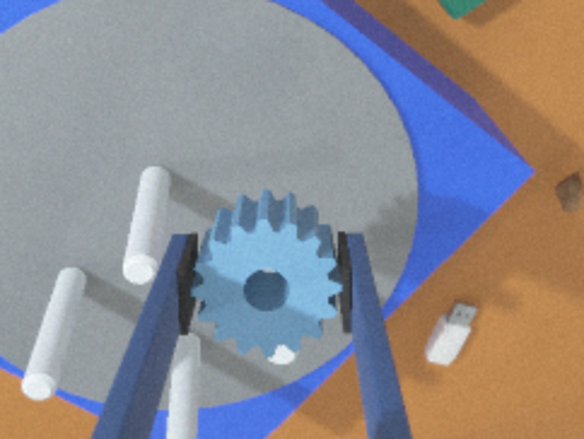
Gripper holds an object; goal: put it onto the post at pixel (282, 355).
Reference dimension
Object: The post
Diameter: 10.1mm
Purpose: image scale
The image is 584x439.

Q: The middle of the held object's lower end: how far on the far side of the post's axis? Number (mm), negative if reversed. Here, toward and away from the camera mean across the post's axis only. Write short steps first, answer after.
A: Leading end at (269, 252), post at (282, 355)
Gap along the axis ≈ 5.0 mm
Pushed straight on, it lands at (268, 242)
Its miss has a component of 114.1 px towards the camera
Scale that way ≈ 2.77 px/mm
Offset = 114.1 / 2.77 = 41.2 mm
Answer: -41.2
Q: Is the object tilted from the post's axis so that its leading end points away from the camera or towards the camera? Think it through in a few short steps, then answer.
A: If it were straight, the object would be seen about 35° from end-on
It's seen about 25° from end-on
Its tail end leans 35 - 25 = 10° towards the camera, so its leading end points away from the camera
Answer: Away
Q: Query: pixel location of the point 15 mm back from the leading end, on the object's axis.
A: (267, 277)
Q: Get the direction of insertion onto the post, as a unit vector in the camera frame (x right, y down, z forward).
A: [-0.10, -0.38, 0.92]
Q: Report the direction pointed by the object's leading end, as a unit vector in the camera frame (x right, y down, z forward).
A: [-0.01, -0.20, 0.98]
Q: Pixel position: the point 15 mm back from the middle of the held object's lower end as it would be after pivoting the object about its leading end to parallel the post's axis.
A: (272, 287)
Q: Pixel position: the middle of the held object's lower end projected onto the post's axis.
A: (284, 367)
